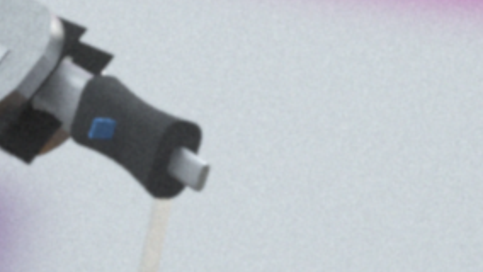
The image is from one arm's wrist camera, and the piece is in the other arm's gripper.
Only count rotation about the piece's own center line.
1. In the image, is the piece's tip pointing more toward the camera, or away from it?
Toward
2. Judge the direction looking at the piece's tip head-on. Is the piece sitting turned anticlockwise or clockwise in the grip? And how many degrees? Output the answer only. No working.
29° anticlockwise
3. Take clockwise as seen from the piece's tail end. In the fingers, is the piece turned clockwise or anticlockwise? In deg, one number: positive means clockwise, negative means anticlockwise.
+29
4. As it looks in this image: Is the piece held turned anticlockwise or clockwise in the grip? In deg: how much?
29° anticlockwise
